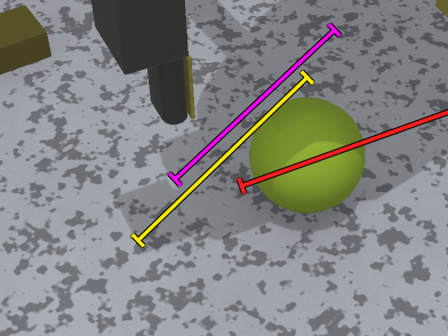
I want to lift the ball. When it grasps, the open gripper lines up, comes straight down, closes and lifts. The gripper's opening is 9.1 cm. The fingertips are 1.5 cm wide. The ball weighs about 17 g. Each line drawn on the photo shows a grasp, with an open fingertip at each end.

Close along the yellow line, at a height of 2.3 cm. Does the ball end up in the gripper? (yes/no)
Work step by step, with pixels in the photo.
Open fingertips: (138, 240) and (307, 77)
Way in: clear.
The fingers overlap it by 1.1 cm from their tips.
They only catch its edge, so the first finger pushes it aside.
Answer: no
